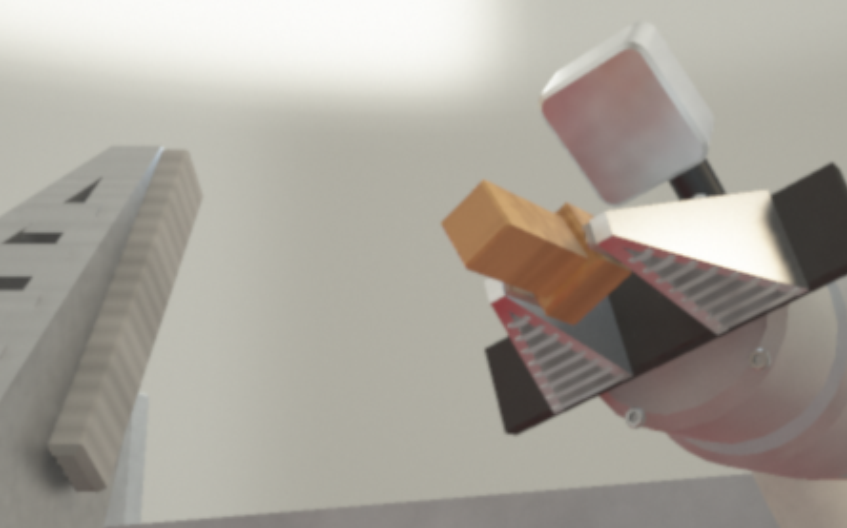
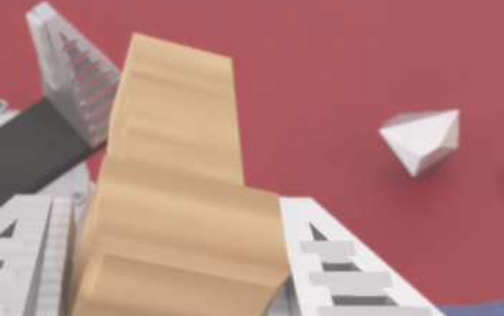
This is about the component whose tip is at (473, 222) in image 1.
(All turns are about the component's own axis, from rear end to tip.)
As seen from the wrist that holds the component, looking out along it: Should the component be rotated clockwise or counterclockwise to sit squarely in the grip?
counterclockwise
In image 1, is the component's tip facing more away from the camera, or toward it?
toward
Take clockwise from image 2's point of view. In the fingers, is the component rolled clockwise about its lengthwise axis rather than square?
yes
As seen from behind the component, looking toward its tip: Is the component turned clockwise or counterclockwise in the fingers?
clockwise
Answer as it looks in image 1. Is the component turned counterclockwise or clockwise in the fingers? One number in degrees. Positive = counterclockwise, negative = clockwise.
15
